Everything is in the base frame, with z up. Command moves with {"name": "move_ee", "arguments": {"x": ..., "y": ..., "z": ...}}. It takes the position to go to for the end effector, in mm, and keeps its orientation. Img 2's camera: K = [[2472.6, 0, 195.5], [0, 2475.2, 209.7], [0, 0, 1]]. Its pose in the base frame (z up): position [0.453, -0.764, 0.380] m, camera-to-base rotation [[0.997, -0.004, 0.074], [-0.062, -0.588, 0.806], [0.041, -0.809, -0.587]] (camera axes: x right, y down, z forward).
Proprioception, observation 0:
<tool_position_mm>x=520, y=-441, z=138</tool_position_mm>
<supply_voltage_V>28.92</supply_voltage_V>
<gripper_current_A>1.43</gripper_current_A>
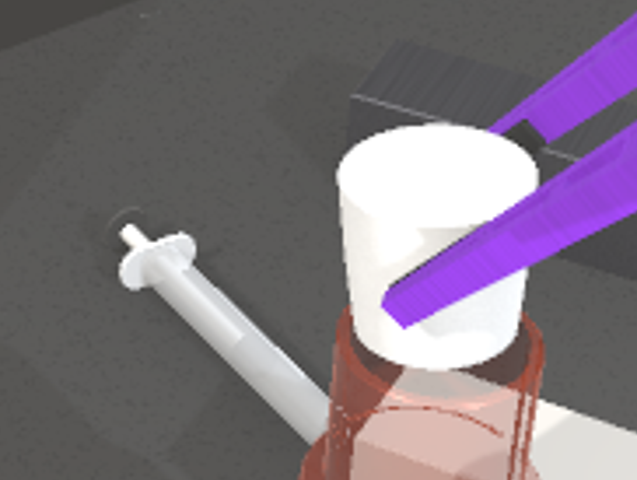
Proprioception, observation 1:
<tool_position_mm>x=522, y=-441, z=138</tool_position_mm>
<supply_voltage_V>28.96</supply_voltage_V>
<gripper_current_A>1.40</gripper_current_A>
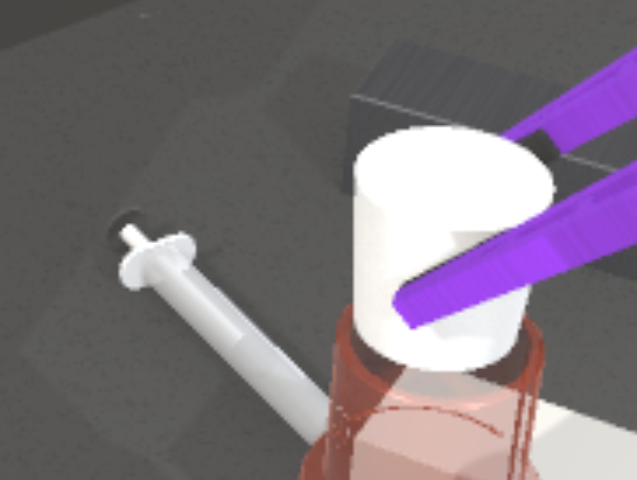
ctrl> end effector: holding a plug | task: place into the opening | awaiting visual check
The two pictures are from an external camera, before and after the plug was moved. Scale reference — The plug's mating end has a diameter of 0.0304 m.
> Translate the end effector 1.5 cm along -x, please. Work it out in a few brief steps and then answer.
Now at x=522, y=-441, z=138
Move by x=-15, y=0, z=0
x: 522 - 15 = 507
y: -441 + 0 = -441
z: 138 + 0 = 138
Answer: {"name": "move_ee", "arguments": {"x": 507, "y": -441, "z": 138}}

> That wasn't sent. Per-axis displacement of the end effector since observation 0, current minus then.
x=2, y=0, z=0

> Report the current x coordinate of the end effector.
522 mm
